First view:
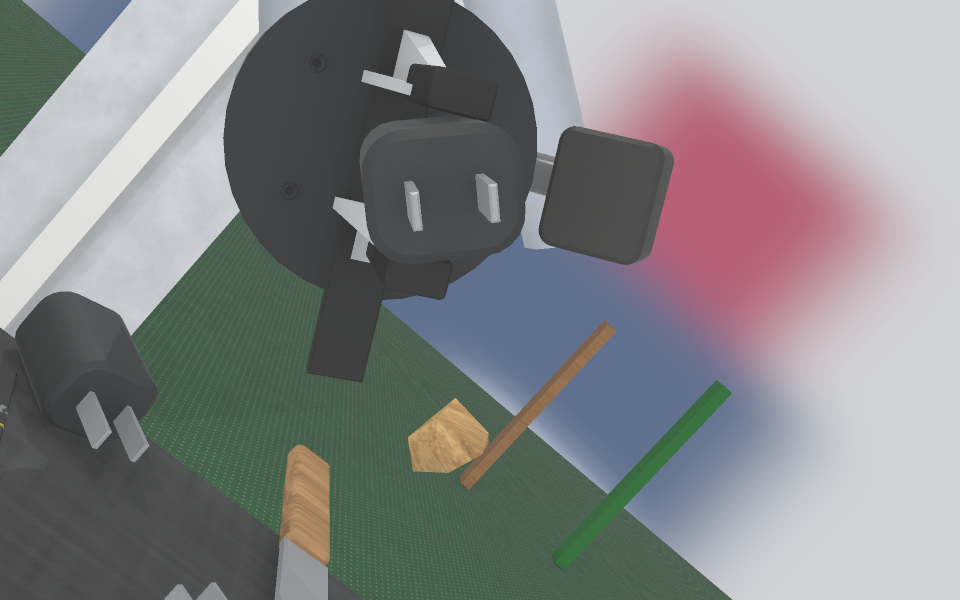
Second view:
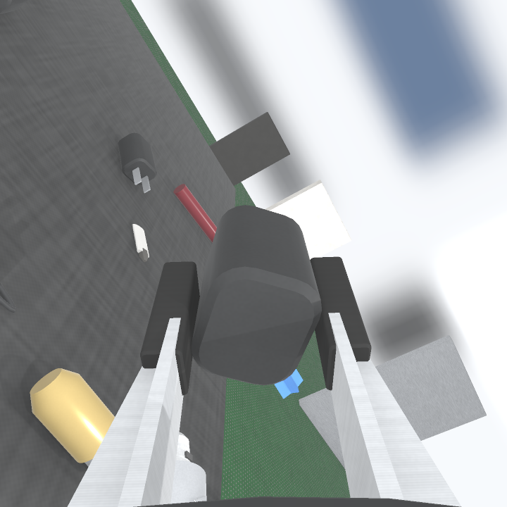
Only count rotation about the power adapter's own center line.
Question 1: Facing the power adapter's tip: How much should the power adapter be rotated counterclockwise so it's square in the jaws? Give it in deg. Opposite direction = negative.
-20
